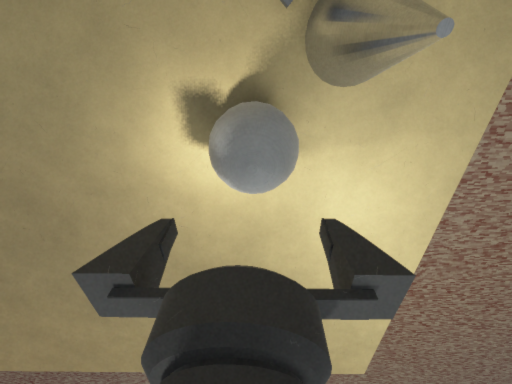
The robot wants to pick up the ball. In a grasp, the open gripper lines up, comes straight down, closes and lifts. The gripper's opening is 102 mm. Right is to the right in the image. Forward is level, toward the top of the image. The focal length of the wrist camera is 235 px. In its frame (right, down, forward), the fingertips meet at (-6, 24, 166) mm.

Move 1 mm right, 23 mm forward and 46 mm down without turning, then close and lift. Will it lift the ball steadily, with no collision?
Yes
